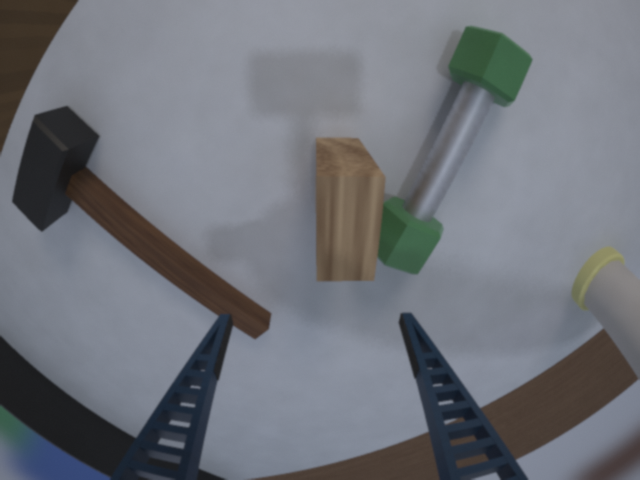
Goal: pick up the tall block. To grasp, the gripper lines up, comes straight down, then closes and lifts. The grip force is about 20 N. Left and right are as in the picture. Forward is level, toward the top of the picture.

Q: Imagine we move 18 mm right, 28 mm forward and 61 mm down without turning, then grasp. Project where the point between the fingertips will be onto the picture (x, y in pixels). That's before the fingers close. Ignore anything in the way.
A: [346, 204]

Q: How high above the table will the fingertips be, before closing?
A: 63 mm

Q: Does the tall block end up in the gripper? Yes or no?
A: Yes
